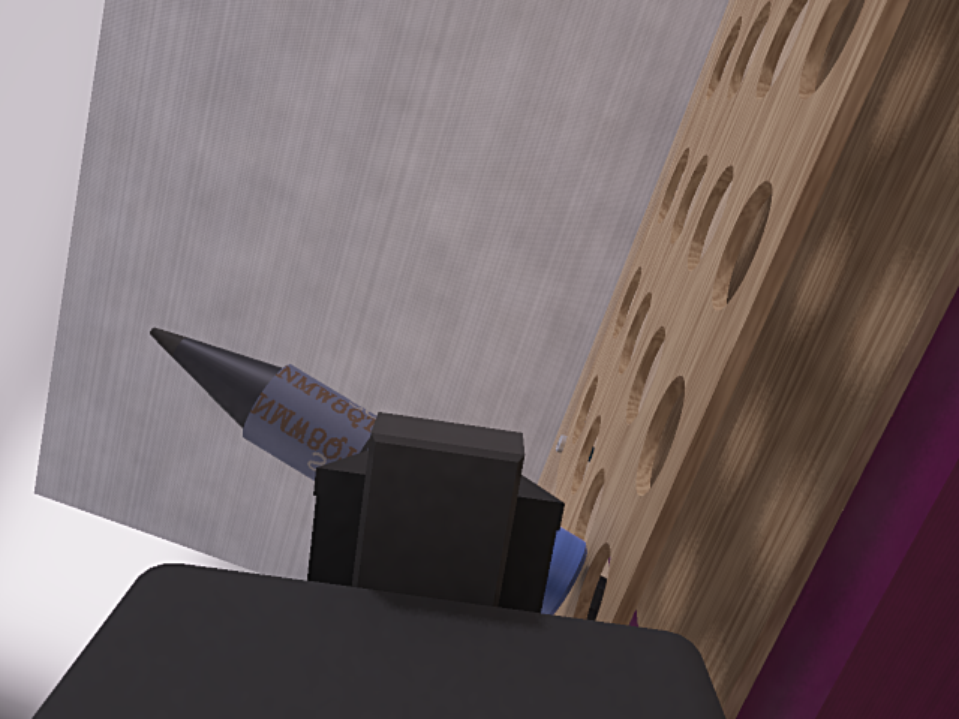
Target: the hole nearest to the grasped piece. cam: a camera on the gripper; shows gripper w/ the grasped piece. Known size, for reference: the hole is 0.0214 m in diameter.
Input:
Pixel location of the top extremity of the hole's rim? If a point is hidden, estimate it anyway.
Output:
(606, 542)
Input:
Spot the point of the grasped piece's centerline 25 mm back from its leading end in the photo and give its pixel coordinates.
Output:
(455, 515)
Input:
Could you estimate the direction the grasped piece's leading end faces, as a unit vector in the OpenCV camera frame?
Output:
[0.86, 0.51, -0.05]
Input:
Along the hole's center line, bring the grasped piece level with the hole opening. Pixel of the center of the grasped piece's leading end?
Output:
(582, 587)
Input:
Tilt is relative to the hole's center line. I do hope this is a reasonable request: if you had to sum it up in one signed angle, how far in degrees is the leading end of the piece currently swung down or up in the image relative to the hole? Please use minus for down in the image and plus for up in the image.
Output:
-12°
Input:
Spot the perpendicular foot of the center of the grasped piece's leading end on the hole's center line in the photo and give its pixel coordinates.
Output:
(573, 594)
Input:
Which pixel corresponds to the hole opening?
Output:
(589, 599)
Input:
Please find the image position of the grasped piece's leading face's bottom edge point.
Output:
(548, 617)
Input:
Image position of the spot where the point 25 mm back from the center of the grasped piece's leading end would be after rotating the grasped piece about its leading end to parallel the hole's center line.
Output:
(444, 539)
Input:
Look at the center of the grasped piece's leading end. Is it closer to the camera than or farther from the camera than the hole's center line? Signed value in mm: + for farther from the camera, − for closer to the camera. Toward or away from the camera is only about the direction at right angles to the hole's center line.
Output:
10.1
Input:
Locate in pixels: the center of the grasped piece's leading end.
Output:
(567, 582)
